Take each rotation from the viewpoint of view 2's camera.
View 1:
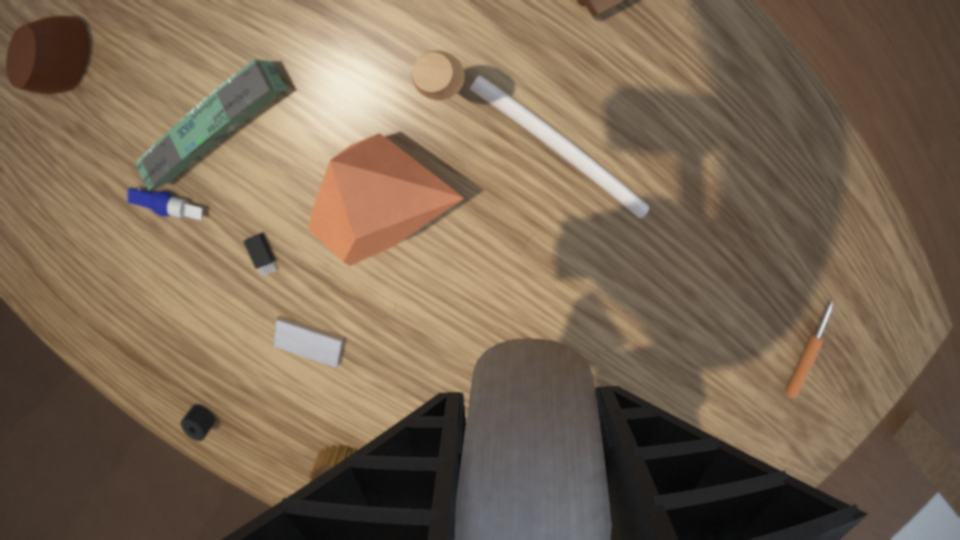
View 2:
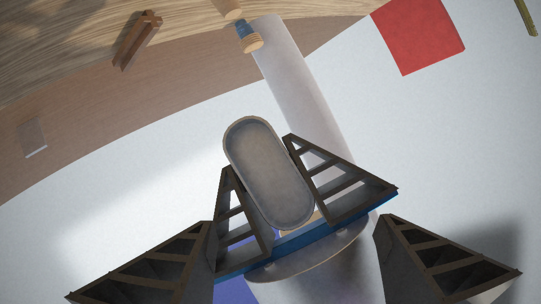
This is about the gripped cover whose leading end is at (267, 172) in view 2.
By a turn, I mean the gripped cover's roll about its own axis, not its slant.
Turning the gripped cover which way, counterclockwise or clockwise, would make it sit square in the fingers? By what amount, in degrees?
Clockwise, 4.5°
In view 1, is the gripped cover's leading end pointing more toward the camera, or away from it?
Away
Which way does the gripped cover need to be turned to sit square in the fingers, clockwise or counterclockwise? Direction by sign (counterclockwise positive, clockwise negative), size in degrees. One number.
-4.5
